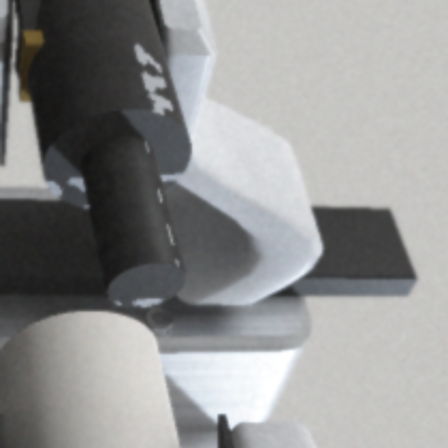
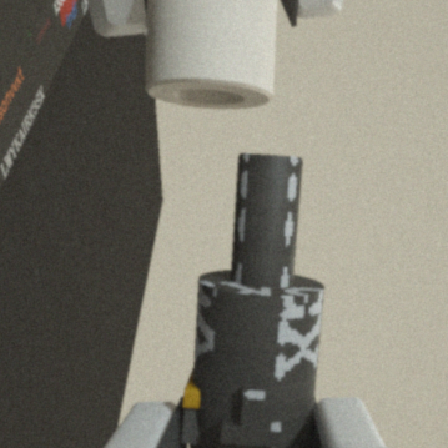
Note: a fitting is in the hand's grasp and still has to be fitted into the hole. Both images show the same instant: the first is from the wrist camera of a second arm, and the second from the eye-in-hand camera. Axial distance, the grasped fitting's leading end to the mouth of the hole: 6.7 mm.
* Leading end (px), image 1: (147, 286)
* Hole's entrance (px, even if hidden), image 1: (75, 357)
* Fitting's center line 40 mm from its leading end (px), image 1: (86, 26)
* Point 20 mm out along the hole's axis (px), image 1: (52, 206)
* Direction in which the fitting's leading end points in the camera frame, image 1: [0.20, 0.79, -0.58]
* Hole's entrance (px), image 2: (209, 97)
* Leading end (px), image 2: (270, 155)
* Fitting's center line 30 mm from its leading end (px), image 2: (255, 372)
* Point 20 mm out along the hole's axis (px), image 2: (204, 254)
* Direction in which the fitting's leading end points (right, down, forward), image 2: [0.07, -0.98, -0.16]
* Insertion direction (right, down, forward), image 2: [0.04, -0.99, -0.09]
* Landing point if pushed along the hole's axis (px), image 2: (273, 103)
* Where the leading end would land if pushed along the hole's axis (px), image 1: (159, 340)
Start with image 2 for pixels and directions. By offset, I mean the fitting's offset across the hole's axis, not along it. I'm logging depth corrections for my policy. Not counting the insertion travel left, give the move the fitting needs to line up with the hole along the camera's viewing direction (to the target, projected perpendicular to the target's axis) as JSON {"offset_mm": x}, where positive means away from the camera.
{"offset_mm": -1.6}
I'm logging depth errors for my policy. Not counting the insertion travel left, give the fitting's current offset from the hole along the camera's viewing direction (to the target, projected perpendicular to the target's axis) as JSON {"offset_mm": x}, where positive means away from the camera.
{"offset_mm": 1.6}
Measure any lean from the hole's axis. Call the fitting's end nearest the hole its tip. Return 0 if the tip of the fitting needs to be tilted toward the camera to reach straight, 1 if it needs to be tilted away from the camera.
1
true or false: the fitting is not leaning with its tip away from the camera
true
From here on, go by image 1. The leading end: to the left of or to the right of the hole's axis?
Right
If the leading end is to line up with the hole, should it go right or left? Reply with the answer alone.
Left
